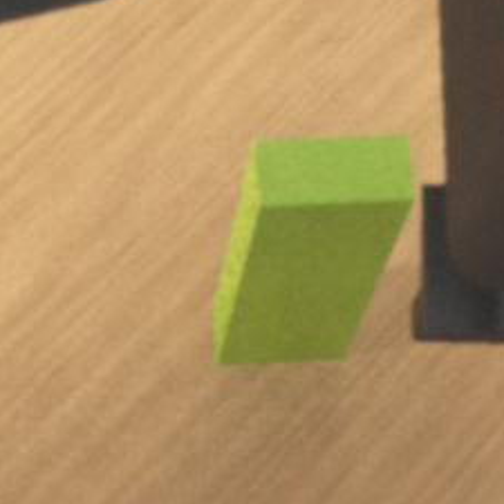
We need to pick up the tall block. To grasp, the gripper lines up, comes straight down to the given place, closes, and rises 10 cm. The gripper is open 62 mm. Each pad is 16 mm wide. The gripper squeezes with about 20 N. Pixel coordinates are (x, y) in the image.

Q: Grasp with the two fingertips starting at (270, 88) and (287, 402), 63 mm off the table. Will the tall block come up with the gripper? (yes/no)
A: yes
